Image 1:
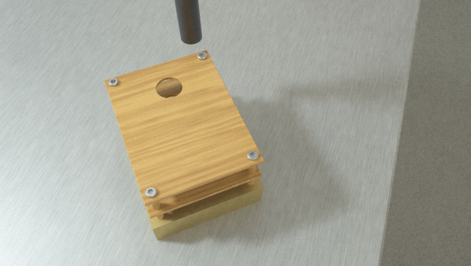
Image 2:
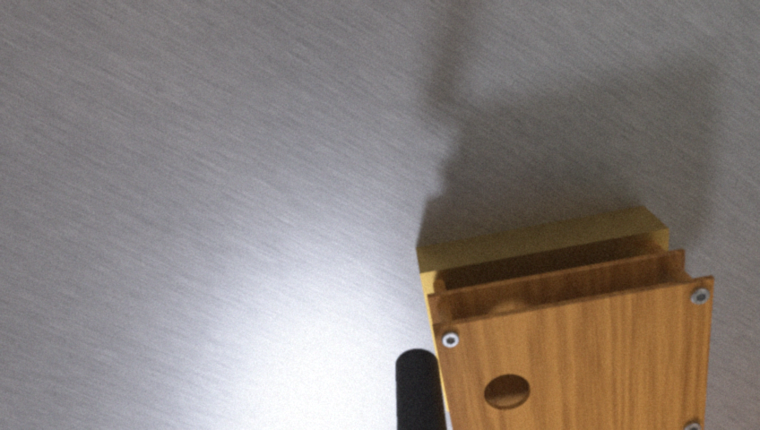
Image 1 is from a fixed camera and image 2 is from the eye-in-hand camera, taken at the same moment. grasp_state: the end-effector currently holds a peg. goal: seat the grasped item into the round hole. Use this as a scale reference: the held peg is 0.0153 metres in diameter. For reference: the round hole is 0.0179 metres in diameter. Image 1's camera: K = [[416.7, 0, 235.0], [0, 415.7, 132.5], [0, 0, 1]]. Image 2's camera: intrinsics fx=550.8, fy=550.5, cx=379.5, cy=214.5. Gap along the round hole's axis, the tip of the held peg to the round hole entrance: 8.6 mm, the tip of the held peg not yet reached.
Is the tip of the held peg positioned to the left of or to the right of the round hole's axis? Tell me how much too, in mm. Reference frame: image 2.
Left, 29.9 mm
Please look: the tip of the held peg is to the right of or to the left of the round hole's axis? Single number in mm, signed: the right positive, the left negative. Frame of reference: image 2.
-29.9
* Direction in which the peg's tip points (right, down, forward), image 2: [0.01, -0.45, 0.89]
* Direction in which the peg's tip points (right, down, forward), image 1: [0.01, 0.56, 0.83]
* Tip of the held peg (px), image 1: (191, 36)
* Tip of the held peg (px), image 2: (416, 365)
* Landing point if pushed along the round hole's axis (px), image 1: (192, 45)
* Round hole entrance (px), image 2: (507, 392)
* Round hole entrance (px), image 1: (169, 87)
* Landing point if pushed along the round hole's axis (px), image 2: (415, 349)
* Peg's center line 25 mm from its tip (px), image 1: (187, 8)
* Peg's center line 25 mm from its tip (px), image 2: (421, 421)
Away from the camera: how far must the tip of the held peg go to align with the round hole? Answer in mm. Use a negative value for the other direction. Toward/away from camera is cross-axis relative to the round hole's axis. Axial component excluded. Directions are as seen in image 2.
28.7
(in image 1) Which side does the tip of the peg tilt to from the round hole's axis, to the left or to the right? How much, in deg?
Right, 1 deg
